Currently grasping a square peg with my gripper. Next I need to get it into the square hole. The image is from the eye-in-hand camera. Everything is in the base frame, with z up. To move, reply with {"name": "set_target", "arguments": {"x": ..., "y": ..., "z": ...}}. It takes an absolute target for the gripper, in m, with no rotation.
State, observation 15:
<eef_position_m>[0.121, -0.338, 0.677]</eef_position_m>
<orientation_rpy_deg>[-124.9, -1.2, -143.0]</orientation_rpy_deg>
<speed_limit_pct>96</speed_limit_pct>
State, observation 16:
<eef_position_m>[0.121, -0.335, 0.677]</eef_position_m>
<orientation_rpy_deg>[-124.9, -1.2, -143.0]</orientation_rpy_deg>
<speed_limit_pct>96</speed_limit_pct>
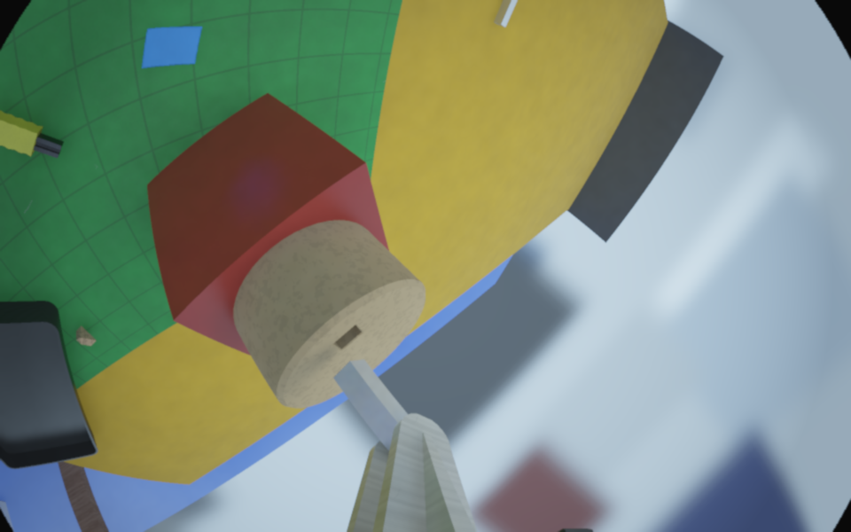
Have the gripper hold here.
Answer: {"name": "set_target", "arguments": {"x": 0.121, "y": -0.335, "z": 0.677}}
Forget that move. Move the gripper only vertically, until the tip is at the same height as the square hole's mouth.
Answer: {"name": "set_target", "arguments": {"x": 0.121, "y": -0.335, "z": 0.668}}
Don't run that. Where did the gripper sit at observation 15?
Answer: [0.121, -0.338, 0.677]
